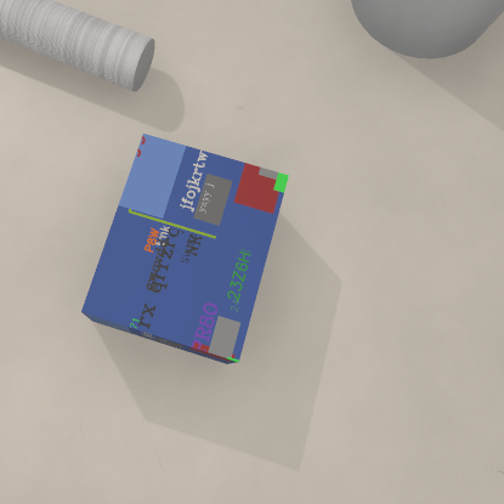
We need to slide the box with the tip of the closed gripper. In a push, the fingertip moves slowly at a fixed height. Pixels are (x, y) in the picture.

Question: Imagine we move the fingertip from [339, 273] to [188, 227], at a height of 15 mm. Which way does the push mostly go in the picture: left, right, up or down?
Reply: left

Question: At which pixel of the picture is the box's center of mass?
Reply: [186, 251]

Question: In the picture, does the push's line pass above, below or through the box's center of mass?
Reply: Above it

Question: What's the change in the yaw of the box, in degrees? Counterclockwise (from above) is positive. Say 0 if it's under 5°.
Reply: 18
